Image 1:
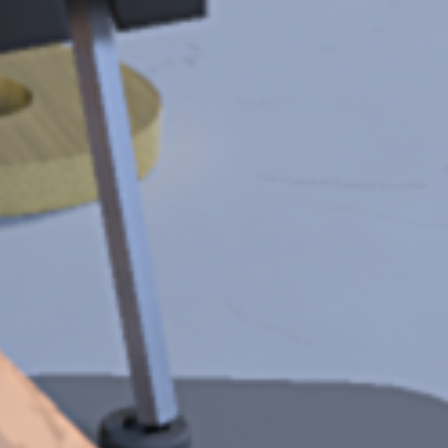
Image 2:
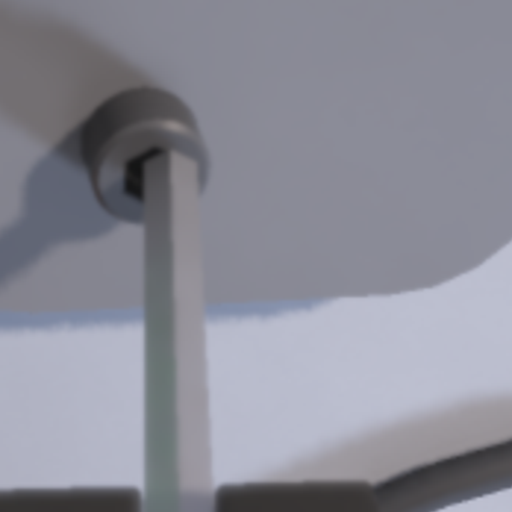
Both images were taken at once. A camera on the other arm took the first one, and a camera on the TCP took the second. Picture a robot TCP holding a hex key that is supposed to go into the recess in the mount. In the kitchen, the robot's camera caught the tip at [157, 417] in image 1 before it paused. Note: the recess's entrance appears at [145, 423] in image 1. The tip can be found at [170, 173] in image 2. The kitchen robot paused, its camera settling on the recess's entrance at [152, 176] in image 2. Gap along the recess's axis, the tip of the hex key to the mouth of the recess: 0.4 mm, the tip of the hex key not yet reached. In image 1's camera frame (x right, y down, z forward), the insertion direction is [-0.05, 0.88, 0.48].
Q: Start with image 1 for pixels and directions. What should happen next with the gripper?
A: Tilt the hex key's back end 11° right, pivoting on its tip. Roll it 5° clockwise, as seen from its back end. Shift the hex key 1 mm left. Then push it straight in.
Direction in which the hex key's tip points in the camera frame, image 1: [0.14, 0.86, 0.49]
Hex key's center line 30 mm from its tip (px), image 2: [178, 486]
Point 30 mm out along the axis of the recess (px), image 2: [267, 485]
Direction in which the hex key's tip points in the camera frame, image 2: [-0.02, -0.58, 0.81]
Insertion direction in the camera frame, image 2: [-0.20, -0.58, 0.79]
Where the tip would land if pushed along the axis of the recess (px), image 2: [169, 170]
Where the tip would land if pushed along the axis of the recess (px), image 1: [157, 421]
